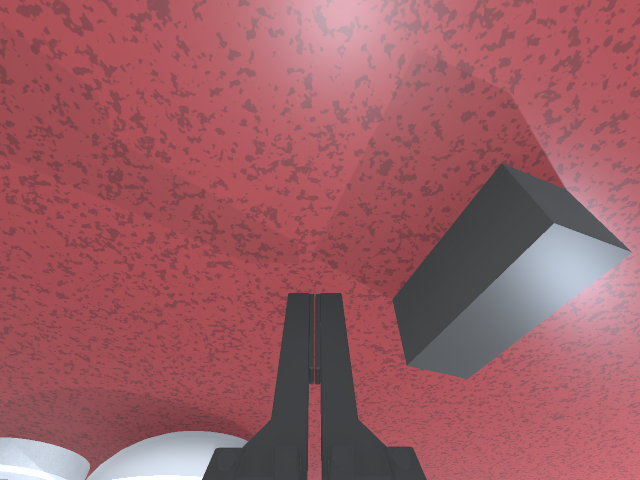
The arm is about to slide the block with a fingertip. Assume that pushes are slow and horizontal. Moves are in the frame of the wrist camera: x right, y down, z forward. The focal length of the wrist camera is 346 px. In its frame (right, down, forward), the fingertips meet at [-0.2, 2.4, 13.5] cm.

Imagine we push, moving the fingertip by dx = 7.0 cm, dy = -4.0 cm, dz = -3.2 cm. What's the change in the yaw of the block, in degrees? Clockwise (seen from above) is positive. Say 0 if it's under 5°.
20
